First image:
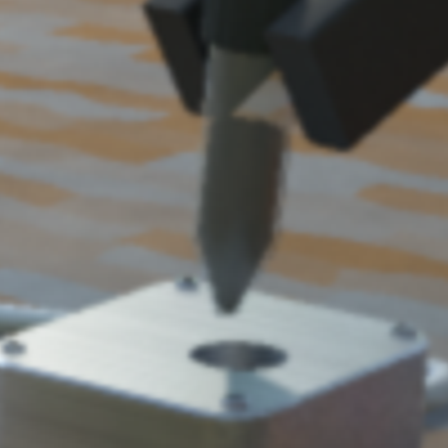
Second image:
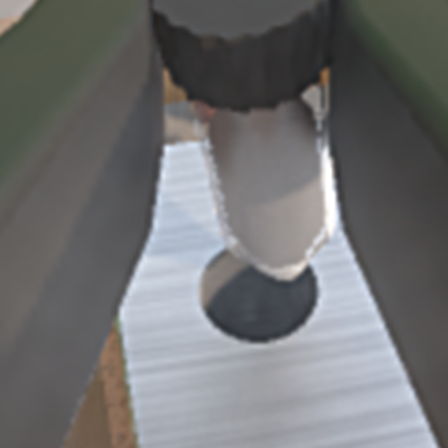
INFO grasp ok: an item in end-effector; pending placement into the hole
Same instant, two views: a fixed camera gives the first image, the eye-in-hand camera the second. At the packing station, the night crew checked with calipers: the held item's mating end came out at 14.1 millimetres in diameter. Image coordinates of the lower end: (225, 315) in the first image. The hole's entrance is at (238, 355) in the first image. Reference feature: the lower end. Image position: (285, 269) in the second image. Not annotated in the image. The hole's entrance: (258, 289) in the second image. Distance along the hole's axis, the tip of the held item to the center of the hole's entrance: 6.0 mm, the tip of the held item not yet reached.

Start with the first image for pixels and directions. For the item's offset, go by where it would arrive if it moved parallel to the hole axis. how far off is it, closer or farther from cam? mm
farther, 2.6 mm

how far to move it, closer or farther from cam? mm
closer, 2.6 mm

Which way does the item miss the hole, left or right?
left

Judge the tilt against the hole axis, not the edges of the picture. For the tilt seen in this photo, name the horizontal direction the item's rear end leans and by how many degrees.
Right, 4°

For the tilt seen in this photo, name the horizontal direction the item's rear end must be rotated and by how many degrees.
Left, 4°

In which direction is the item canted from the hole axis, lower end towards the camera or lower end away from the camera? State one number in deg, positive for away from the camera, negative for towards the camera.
+4

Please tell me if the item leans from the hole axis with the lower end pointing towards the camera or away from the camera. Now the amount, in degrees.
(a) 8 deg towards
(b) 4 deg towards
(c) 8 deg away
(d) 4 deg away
d

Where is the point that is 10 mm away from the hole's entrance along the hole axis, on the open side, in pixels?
(240, 296)

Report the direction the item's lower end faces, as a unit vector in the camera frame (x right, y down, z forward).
[-0.07, 0.90, 0.42]

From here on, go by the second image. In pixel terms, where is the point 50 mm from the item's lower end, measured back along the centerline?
(243, 13)

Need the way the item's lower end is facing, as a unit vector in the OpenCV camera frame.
[0.12, 0.72, 0.69]

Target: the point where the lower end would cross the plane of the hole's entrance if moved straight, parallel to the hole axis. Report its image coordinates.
(284, 291)

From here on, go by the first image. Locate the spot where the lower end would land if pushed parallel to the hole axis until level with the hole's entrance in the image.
(224, 350)

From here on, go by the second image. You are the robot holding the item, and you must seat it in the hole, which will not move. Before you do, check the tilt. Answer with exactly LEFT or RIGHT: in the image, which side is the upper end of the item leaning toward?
LEFT

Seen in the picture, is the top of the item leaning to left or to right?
left
